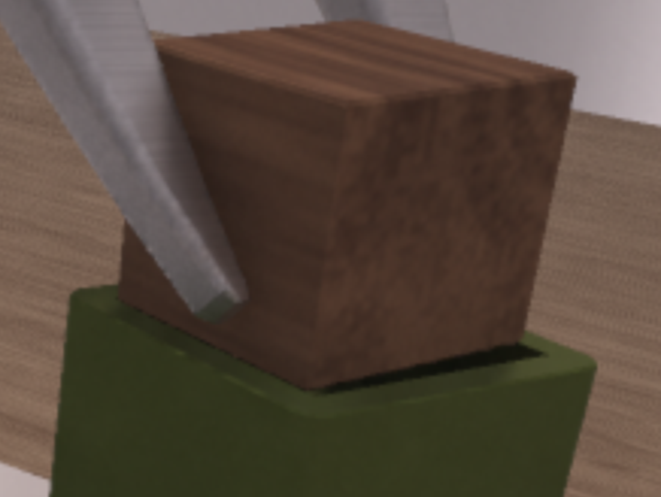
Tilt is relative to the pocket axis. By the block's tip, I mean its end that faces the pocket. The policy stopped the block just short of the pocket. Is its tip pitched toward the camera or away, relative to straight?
Its tip is pitched away from the camera.
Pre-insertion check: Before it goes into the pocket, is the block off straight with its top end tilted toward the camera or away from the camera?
Its top end is tilted 2° toward the camera.
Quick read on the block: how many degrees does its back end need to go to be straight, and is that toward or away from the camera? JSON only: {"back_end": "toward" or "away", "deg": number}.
{"back_end": "away", "deg": 2}
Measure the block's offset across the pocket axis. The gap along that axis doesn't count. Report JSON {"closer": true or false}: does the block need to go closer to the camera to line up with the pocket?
{"closer": false}
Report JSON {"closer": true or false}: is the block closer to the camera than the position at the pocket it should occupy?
{"closer": true}
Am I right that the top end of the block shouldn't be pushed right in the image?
No
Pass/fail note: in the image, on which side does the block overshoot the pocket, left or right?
Left
